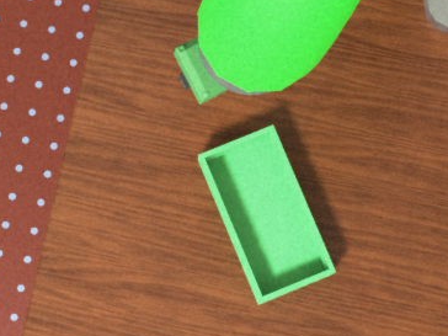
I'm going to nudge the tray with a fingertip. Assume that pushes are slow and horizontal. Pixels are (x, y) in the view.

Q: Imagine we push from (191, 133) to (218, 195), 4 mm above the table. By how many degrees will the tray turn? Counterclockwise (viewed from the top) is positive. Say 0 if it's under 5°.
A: 13
